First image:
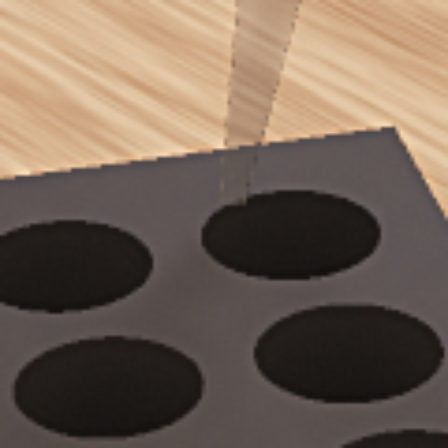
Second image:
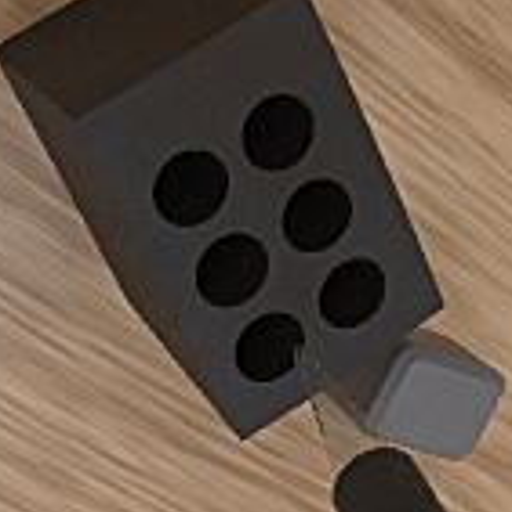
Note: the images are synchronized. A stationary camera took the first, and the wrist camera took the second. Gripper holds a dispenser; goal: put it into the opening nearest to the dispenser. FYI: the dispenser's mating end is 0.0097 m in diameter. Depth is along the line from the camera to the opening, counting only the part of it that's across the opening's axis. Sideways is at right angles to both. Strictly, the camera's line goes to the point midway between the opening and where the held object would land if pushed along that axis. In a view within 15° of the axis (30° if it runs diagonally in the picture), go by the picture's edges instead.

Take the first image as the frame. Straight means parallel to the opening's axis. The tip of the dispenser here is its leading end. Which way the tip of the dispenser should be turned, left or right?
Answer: It should be turned to the right.
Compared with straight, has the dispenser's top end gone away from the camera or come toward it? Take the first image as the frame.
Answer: Toward
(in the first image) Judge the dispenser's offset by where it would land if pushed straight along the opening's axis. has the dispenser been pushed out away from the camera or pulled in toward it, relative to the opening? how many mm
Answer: pushed out away from the camera, 1.3 mm
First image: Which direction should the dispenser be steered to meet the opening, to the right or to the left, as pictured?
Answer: It should be steered to the right.
